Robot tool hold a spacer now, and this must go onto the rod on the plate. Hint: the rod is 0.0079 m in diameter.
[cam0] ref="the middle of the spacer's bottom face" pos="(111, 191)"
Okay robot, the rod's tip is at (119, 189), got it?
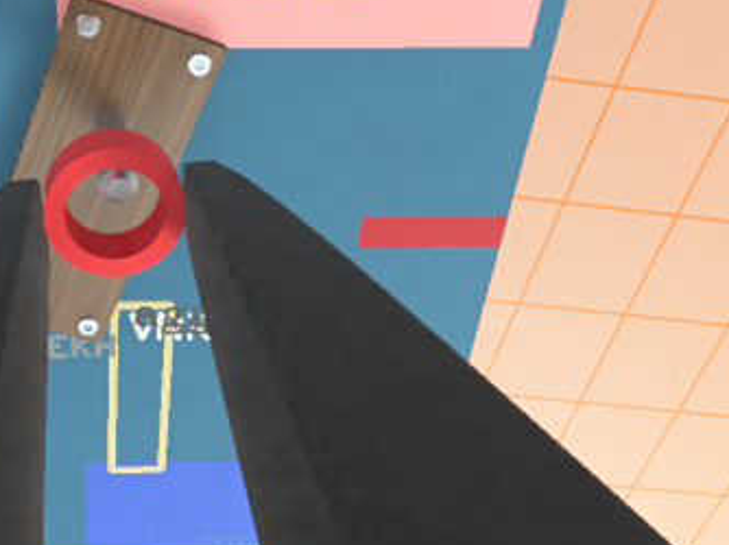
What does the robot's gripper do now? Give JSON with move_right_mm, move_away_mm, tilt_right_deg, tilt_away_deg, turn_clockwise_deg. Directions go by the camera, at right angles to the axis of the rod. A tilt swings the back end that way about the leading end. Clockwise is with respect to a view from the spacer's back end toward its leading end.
{"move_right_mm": 1.5, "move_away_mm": 1.2, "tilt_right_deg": -1, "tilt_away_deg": 0, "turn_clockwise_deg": 0}
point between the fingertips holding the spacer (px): (113, 209)
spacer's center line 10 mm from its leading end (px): (114, 213)
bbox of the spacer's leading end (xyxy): [45, 128, 178, 249]
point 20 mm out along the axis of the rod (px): (125, 236)
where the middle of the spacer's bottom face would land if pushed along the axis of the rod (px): (111, 184)
